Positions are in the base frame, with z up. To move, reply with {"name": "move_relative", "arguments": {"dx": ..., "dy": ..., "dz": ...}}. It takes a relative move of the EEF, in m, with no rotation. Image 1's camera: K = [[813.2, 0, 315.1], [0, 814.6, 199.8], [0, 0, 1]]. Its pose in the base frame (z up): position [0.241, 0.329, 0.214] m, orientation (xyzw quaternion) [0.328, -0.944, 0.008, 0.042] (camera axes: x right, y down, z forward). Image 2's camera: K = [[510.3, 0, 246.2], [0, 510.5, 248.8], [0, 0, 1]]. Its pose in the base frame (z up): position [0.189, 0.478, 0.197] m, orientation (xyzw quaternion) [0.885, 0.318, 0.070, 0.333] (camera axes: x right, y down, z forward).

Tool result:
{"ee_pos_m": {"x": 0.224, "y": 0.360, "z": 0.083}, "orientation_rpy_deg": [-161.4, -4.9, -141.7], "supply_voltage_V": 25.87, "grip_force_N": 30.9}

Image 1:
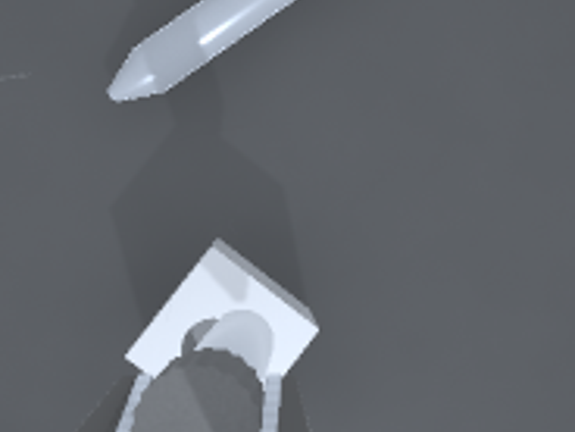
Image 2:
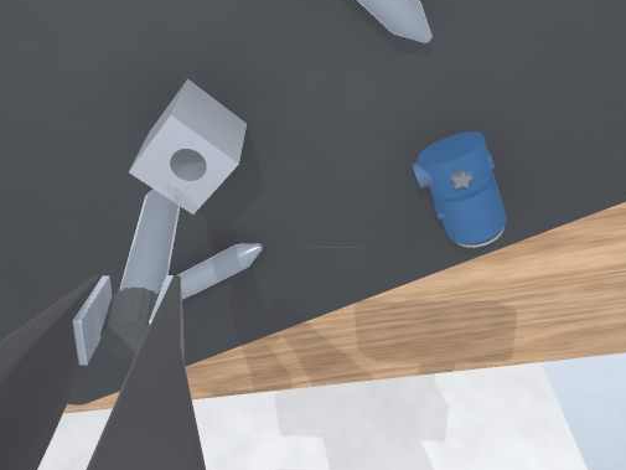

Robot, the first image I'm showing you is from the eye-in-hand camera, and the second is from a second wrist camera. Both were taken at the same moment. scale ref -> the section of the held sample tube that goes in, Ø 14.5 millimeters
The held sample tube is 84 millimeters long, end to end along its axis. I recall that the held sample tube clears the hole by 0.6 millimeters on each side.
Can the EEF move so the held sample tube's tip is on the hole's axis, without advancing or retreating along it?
{"name": "move_relative", "arguments": {"dx": 0.003, "dy": 0.010, "dz": 0.000}}
